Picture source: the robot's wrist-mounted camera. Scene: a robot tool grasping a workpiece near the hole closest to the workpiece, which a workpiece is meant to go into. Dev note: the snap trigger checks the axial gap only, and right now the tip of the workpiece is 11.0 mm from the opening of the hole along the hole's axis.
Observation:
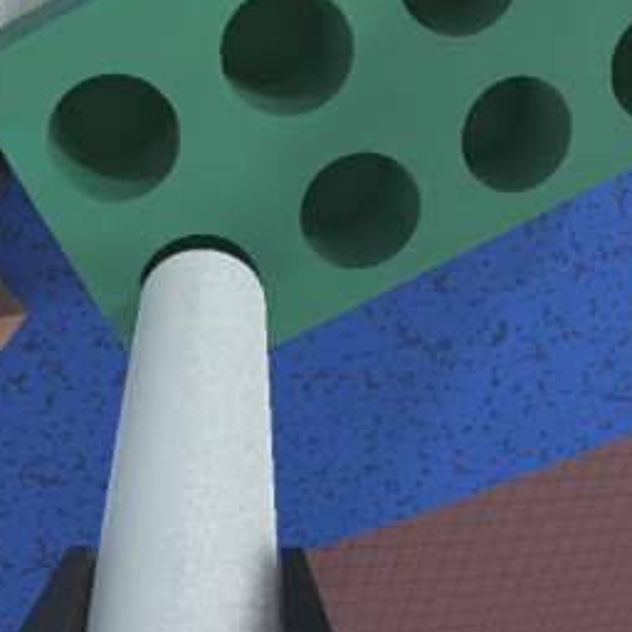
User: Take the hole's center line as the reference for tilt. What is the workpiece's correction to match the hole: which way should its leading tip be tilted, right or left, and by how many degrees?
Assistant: Left, 8 degrees

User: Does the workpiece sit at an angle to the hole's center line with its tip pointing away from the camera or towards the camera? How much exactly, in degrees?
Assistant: Towards, 3°

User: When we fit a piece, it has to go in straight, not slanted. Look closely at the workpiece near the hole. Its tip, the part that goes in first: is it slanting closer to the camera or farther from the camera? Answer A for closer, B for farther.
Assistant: A

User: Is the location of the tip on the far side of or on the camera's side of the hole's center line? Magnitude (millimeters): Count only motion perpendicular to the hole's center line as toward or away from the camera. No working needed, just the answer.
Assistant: Camera's side, 2.6 mm

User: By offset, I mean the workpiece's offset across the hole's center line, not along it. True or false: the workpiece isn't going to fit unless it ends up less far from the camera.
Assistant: False
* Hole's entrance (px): (199, 292)
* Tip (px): (202, 304)
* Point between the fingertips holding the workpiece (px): (188, 578)
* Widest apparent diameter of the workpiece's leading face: 123 px
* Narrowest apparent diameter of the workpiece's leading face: 105 px
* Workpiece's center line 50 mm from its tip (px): (192, 475)
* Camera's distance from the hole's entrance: 18.7 cm
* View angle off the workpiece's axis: 32°
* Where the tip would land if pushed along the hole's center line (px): (197, 281)
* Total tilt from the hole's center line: 9°
